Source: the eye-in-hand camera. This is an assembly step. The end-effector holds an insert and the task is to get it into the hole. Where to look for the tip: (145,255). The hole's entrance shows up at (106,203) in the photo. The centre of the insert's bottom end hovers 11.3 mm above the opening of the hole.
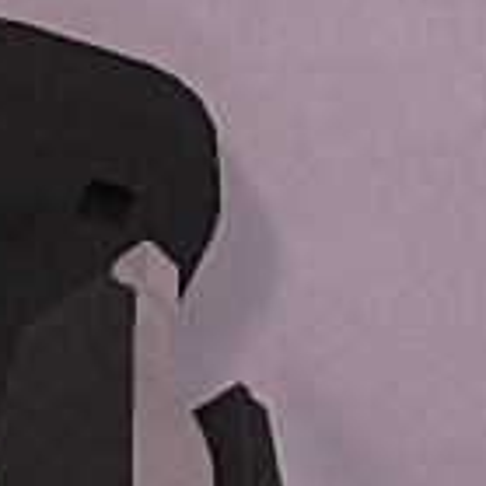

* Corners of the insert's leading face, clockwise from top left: (124,254), (147,238), (167,256), (144,272)
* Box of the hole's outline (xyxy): [73, 176, 139, 230]
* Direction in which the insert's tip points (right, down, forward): [-0.03, -0.70, 0.72]
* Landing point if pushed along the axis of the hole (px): (146,183)

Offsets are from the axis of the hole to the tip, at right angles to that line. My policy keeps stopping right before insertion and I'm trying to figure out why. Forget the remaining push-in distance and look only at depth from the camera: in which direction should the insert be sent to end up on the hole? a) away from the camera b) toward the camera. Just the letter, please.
a

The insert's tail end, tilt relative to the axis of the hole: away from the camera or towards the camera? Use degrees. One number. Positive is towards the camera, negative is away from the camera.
0.1

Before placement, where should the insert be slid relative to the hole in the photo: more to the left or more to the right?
It should be slid more to the left.

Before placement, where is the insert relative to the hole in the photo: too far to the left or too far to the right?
It's too far to the right.

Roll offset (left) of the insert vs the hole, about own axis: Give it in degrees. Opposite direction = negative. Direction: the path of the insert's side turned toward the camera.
-28.8
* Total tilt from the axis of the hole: 0.1°
